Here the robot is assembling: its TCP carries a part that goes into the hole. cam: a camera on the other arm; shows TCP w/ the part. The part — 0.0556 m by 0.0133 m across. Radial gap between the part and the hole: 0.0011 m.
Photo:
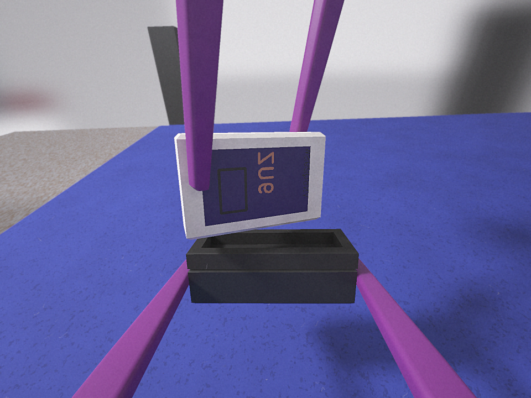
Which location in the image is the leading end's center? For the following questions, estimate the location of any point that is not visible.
[254, 224]
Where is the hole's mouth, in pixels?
[271, 239]
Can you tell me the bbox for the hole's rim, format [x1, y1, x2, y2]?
[201, 232, 343, 247]
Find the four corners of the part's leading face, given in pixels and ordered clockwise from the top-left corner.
[188, 229], [303, 212], [315, 219], [190, 239]
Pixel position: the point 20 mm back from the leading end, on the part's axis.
[254, 177]
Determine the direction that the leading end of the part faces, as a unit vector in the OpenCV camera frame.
[0.00, 0.96, 0.28]
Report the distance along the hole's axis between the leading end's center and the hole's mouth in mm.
8.3 mm
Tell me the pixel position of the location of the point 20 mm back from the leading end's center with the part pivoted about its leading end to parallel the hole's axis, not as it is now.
[253, 176]
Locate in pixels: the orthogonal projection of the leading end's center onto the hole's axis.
[271, 221]
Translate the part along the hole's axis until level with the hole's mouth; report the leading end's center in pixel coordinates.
[255, 242]
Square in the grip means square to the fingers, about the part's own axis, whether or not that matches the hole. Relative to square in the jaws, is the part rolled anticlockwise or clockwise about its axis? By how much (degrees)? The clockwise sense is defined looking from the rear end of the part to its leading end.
25 degrees clockwise
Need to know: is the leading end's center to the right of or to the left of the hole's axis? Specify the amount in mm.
6.9 mm left
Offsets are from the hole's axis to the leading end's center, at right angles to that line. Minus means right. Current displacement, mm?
6.9 mm
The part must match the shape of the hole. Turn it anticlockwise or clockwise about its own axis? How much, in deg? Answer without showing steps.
23 degrees clockwise
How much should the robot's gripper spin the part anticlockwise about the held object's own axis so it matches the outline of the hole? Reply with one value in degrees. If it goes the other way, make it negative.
-23
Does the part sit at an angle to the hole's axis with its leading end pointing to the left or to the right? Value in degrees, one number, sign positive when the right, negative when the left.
-1
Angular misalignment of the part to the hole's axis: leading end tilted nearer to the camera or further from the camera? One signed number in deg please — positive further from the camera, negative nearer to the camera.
2
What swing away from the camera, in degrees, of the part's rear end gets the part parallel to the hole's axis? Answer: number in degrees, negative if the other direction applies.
2
